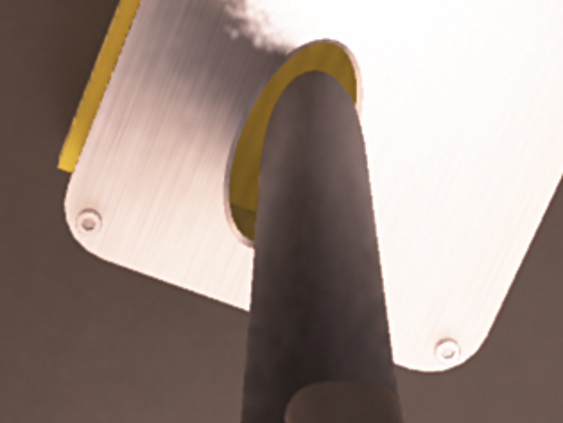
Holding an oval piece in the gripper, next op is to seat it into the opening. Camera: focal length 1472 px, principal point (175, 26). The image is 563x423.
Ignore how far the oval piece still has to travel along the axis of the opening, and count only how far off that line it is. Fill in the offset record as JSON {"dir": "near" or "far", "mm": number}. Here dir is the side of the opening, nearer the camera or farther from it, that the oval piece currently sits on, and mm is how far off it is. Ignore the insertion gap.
{"dir": "far", "mm": 3.9}
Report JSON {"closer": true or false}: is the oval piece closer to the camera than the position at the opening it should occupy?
{"closer": false}
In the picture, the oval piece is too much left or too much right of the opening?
Too much right
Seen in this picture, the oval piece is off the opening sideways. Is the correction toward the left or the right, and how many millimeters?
Toward the left, 1.5 mm
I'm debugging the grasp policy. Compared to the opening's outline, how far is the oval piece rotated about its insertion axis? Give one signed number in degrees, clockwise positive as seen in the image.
-22°
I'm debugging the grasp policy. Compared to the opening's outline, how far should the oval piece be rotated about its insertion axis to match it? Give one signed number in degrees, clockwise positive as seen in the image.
22°
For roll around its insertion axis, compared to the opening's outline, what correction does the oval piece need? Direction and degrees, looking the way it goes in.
Clockwise 22°
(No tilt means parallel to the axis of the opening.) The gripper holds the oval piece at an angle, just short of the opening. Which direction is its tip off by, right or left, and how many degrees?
Right, 6 degrees
